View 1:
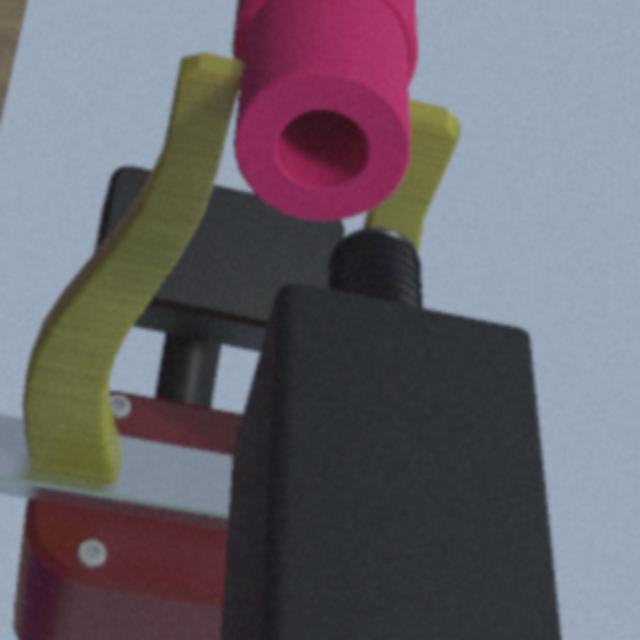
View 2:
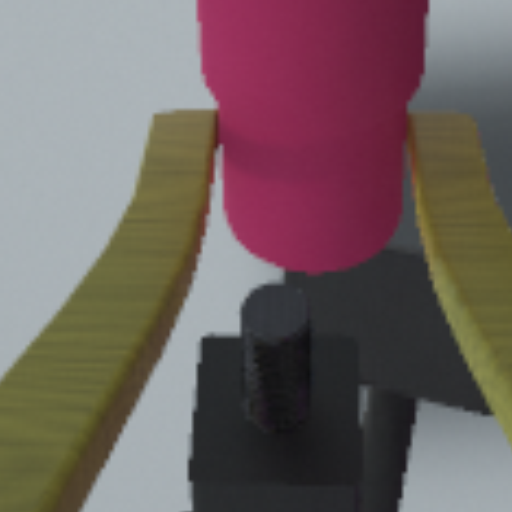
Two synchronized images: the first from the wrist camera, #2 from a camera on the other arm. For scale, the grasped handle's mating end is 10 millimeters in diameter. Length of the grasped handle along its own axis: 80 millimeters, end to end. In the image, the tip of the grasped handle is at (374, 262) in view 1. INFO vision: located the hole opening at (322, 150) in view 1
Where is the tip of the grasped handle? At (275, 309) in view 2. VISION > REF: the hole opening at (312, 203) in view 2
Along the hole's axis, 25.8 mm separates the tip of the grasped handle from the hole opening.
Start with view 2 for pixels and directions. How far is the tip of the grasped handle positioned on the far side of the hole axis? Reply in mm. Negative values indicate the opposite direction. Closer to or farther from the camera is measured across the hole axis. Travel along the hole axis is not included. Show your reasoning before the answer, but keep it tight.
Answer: Leading end at (275, 309), hole at (312, 203)
Gap along the axis ≈ 25.8 mm
Pushed straight in, it lands at (271, 174)
Its miss has a component of 29.6 px away from the camera
Scale that way ≈ 6.18 px/mm
Offset = 29.6 / 6.18 = 4.8 mm
=> 4.8

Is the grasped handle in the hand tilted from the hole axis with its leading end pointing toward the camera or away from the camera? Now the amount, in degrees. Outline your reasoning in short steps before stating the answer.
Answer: Leading end at (275, 309)
30 mm back along its center line: (278, 442)
If it were straight, that would be at (279, 440)
The difference has a component of 2.5 px toward the camera
At about 6.23 px/mm, that's 2.5 / 6.23 = 0.4 mm
Its tail end leans asin(0.4 / 30) = 1° that way, so its leading end points away from the camera
=> 1° away

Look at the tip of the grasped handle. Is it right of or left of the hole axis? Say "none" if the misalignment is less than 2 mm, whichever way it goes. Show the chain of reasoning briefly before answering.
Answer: Leading end at (275, 309), hole at (312, 203)
Gap along the axis ≈ 25.8 mm
Pushed straight in, it lands at (271, 174)
Its miss has a component of 40.6 px left
Scale that way ≈ 8.25 px/mm
Offset = 40.6 / 8.25 = 4.9 mm
=> Left
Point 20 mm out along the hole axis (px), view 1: (319, 253)
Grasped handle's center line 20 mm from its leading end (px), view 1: (376, 392)
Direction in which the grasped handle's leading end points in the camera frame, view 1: [-0.02, -0.72, 0.70]
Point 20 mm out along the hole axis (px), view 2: (312, 311)
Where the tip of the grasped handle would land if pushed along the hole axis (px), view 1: (372, 127)

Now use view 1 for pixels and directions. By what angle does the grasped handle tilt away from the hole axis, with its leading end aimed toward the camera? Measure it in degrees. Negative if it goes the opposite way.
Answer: 1

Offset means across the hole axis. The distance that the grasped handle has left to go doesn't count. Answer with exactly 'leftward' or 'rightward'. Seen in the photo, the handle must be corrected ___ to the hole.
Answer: leftward
